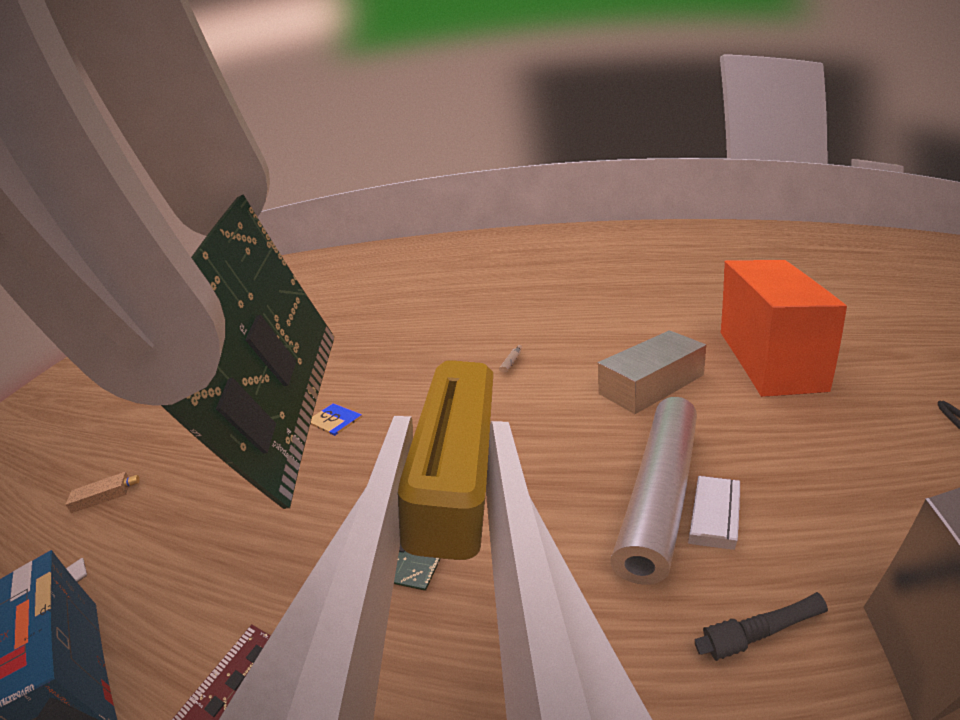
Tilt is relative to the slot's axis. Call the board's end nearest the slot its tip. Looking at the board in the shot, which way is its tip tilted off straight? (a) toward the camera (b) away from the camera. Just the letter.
b
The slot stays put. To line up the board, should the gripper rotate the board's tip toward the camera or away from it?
Rotate the tip 19.8° toward the camera.
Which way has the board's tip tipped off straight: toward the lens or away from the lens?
Away from the lens, by 19.8°.
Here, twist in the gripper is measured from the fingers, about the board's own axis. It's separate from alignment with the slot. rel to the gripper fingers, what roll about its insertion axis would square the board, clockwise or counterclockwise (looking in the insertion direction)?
counterclockwise
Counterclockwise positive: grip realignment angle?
+15.5°
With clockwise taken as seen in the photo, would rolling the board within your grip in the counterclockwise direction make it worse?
No
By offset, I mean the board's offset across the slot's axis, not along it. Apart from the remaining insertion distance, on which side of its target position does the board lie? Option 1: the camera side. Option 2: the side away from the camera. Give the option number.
1
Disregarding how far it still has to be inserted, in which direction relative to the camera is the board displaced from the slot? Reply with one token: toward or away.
toward
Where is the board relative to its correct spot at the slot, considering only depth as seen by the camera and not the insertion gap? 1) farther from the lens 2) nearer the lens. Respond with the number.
2
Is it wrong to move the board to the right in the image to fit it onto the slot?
No
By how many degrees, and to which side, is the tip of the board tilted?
24.0° to the right
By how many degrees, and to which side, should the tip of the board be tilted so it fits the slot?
24.0° to the left
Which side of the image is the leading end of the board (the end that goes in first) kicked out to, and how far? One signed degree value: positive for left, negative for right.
-24.0°
